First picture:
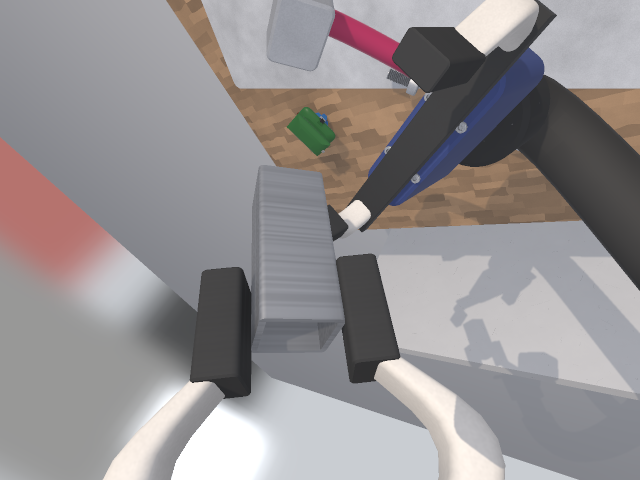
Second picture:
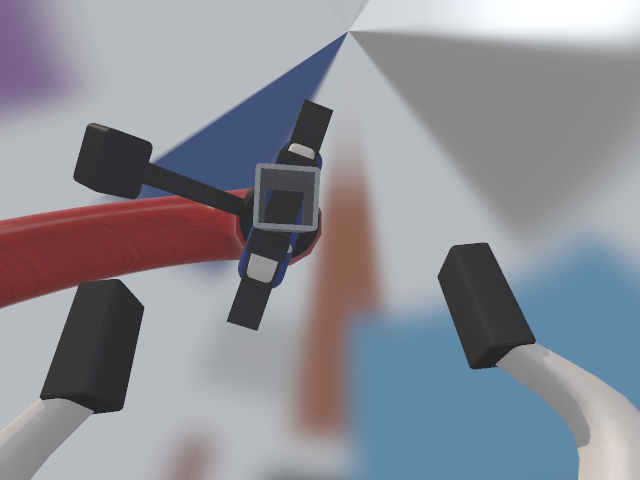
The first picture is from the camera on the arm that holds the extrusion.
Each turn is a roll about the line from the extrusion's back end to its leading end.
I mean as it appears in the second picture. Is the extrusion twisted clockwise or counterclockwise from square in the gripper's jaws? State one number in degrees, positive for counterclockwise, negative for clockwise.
16
